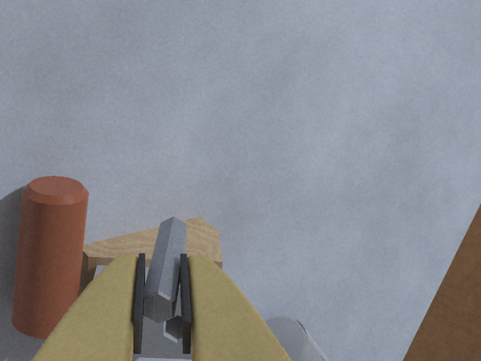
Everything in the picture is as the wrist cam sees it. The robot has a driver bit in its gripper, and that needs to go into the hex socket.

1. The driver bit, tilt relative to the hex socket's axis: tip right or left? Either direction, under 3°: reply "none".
Right
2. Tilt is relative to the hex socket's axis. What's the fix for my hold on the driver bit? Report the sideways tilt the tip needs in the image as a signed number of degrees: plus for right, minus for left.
-4°
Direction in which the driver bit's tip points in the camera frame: [0.10, -0.22, 0.97]
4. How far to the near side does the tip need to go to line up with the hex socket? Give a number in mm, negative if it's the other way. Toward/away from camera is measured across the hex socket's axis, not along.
-44.5
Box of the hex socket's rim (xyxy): [165, 317, 189, 340]
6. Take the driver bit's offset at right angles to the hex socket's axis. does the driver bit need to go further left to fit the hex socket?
no
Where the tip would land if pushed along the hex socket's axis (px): x=174, y=200
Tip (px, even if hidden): x=173, y=229
